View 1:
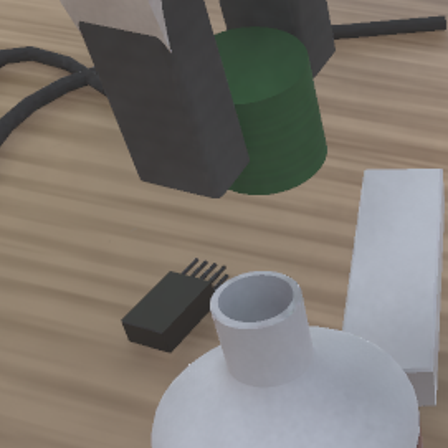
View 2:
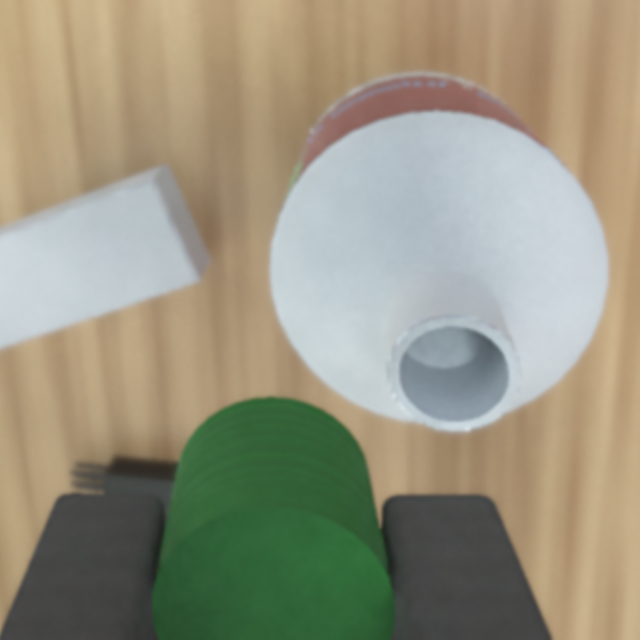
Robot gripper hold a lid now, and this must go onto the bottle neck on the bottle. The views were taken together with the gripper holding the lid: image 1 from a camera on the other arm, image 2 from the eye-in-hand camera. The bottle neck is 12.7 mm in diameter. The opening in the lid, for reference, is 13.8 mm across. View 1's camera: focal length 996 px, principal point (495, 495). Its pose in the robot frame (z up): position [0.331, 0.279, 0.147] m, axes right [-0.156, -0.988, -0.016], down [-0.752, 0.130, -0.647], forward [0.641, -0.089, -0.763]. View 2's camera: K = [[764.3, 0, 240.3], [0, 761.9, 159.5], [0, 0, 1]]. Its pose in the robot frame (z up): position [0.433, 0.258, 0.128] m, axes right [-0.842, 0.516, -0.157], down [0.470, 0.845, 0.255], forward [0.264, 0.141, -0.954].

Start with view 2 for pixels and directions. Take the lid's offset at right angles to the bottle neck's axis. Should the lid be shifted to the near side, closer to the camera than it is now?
Yes
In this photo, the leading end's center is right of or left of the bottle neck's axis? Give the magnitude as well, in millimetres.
Left, 16.4 mm
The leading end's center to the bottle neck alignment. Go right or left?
Right
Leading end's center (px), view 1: (267, 156)
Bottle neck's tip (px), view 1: (255, 297)
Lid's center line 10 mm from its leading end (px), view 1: (251, 93)
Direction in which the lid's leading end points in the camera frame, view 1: [0.03, 0.55, 0.83]
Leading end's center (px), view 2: (272, 481)
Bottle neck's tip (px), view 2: (453, 375)
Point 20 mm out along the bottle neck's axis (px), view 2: (483, 521)
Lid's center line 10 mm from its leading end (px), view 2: (272, 566)
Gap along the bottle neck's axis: 11.4 mm
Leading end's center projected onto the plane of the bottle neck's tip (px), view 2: (285, 407)
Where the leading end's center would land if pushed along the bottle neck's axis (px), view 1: (282, 225)
